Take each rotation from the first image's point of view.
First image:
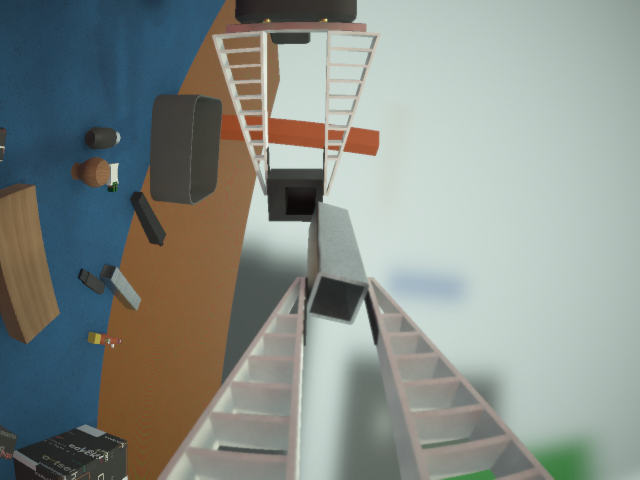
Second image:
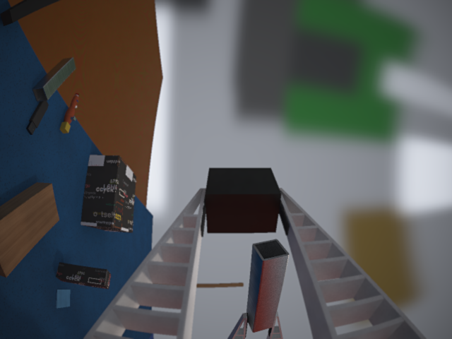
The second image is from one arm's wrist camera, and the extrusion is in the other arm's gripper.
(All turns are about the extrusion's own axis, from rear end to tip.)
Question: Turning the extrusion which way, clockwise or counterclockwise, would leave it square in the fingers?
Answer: counterclockwise

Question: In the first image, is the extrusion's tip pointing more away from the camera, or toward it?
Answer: away
